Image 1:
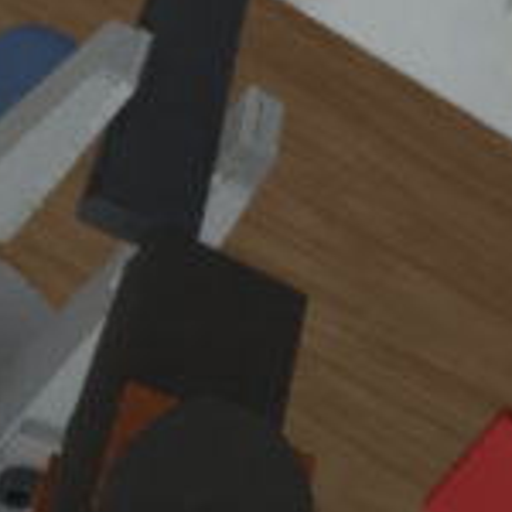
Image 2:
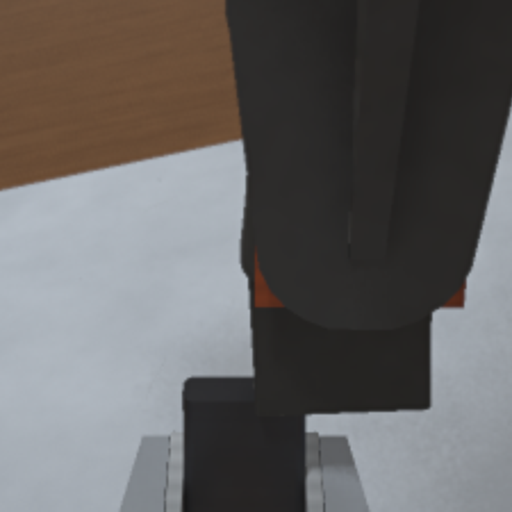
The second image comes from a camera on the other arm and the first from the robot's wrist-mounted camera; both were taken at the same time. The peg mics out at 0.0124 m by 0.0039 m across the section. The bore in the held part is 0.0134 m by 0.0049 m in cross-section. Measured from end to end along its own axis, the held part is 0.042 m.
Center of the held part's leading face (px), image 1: (217, 279)

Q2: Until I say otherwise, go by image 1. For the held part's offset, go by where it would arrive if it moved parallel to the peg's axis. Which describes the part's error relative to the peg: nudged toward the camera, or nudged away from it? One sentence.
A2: It's nudged away from the camera.

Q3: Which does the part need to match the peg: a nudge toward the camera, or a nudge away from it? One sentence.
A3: It needs a nudge toward the camera.
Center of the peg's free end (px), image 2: (244, 388)
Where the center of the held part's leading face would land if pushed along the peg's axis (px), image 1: (219, 271)
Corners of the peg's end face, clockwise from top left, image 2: (183, 376), (305, 376), (307, 401), (181, 401)
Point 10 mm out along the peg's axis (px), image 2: (244, 301)
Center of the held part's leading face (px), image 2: (340, 384)
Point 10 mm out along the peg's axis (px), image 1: (113, 324)
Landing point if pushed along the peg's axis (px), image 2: (340, 391)

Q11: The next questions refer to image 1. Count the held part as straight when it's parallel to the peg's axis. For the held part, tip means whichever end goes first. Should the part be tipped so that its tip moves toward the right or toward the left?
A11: Its tip should move toward the left.

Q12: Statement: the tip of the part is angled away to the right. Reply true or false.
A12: true

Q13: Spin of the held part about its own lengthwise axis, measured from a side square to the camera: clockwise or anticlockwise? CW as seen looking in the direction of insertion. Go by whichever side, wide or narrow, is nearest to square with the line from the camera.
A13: Clockwise

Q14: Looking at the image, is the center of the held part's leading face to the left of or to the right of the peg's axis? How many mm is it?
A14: Right, 8.7 mm
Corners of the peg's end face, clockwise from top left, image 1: (91, 193), (202, 244), (182, 267), (71, 218)
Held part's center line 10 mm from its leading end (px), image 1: (190, 377)

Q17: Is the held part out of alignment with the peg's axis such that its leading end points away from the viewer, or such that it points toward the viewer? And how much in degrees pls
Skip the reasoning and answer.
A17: Toward, 3.5°

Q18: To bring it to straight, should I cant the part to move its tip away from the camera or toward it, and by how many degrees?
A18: Tip away from the camera, 3.5°
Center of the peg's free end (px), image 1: (137, 231)

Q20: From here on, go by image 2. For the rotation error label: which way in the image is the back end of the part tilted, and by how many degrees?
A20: Left, 2.6°

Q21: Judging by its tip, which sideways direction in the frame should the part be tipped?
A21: Left
